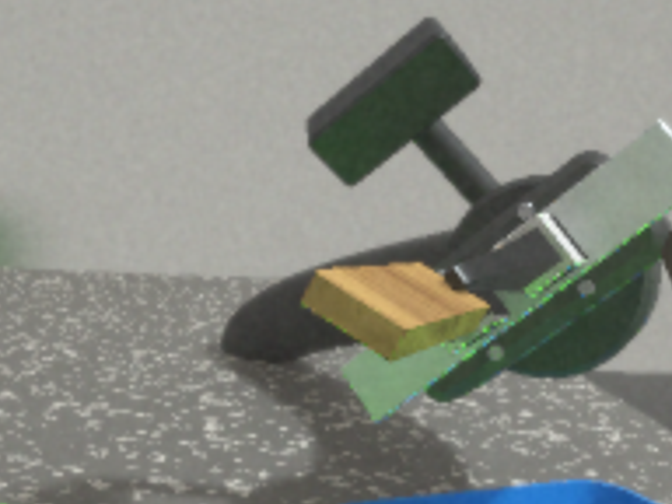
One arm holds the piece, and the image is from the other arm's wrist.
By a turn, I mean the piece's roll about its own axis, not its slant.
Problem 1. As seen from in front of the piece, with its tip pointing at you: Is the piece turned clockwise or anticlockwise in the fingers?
Anticlockwise
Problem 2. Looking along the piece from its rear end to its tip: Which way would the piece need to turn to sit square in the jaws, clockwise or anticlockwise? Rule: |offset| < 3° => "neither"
Anticlockwise
